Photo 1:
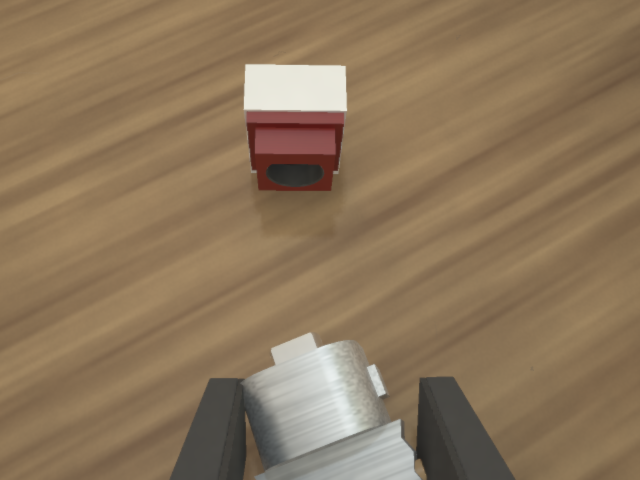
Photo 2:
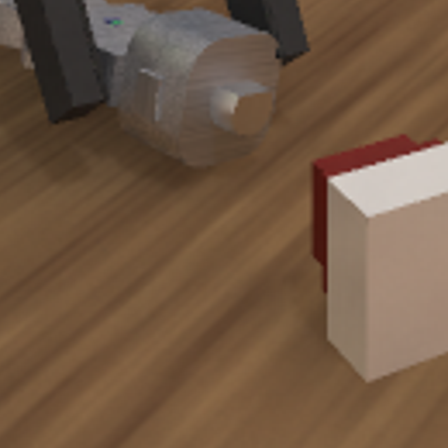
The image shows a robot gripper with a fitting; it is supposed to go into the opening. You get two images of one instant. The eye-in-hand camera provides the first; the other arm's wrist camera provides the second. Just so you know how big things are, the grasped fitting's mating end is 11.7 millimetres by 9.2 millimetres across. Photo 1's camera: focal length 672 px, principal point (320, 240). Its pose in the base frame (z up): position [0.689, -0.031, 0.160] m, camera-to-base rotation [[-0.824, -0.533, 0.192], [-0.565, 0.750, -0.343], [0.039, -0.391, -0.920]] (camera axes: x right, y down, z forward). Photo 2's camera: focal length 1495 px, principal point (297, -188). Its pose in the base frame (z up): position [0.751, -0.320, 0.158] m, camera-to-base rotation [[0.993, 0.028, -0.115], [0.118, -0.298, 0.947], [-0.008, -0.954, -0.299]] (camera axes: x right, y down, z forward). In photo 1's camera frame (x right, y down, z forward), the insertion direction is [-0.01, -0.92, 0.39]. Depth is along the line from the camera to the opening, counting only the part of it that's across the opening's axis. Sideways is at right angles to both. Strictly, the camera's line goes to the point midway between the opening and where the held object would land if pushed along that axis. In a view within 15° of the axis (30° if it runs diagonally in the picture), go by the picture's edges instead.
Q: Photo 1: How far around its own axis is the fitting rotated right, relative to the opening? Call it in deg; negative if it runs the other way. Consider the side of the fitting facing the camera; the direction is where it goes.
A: -14

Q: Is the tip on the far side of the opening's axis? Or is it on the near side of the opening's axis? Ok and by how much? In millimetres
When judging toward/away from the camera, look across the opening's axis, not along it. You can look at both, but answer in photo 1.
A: 3.0 mm to the far side

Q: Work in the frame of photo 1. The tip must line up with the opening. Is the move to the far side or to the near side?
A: near side

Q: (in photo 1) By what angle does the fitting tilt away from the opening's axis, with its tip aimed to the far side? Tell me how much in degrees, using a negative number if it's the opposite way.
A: 0

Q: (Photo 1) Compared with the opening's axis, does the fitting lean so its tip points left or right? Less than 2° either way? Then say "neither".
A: left
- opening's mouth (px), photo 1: (295, 173)
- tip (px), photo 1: (294, 342)
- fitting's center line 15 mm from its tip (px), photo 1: (317, 408)
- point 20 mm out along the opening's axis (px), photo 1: (294, 250)
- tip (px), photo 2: (253, 109)
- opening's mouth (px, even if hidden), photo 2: (358, 194)
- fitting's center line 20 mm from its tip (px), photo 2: (182, 77)
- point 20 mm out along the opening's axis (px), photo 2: (303, 142)
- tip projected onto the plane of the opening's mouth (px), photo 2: (359, 209)
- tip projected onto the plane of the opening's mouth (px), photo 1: (294, 179)
